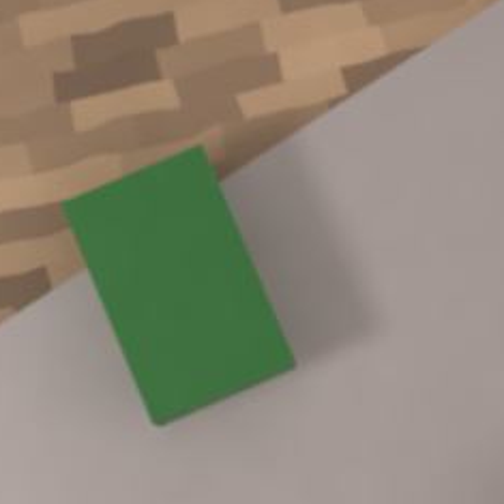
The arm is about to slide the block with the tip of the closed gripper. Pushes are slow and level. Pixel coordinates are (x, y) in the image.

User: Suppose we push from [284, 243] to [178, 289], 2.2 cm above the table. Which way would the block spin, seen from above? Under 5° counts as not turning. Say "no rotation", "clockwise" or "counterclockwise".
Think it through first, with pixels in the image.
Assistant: In the image, it goes mostly left.
The center of mass is at [180, 287].
The push's line passes through the center of mass.
Pushing left, through the center of mass, slides it with almost no turn.
Answer: no rotation
